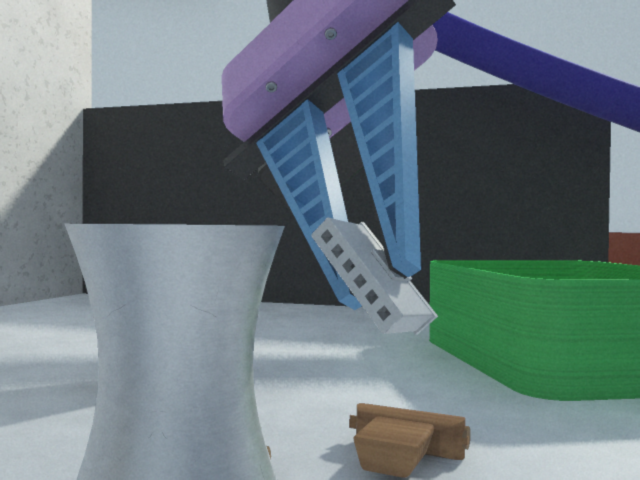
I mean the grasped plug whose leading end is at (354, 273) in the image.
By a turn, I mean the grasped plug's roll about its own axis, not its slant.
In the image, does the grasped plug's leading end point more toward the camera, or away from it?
toward
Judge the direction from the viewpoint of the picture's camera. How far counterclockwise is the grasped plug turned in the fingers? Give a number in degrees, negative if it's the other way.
12
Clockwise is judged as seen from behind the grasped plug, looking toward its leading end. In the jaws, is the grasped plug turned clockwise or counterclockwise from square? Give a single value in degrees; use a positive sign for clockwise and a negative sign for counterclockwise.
12
